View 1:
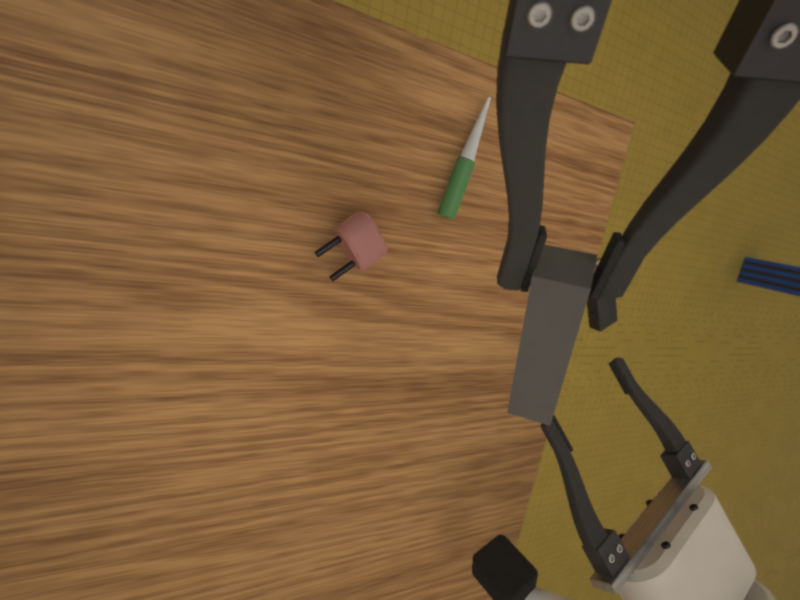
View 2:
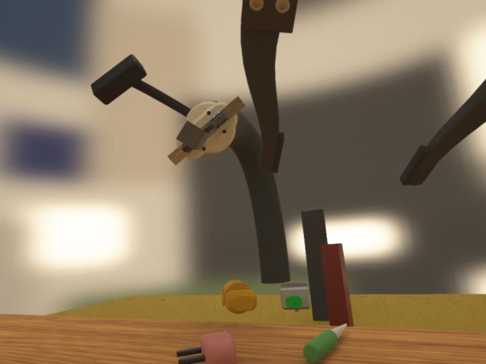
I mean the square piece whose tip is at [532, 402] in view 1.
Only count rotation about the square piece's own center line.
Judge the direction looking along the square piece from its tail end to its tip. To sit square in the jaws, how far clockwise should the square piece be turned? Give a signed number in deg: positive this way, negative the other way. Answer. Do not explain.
-18.0
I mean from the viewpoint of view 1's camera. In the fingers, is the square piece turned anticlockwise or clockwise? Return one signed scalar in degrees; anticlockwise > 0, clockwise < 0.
-18.0
